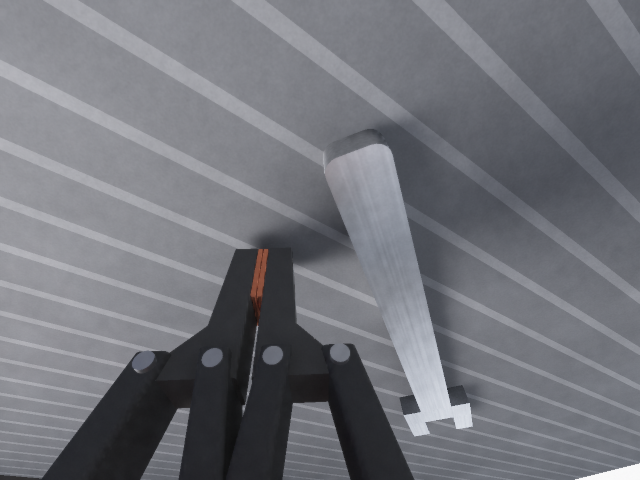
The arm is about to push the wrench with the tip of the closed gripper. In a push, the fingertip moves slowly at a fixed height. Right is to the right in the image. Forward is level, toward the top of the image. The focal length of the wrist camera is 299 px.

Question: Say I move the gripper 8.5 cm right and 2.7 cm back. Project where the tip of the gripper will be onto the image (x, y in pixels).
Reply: [479, 304]

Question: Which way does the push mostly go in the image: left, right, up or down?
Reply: right

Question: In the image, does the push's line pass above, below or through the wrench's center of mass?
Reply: Above it

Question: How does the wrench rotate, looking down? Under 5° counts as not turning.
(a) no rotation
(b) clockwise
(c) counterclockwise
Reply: b
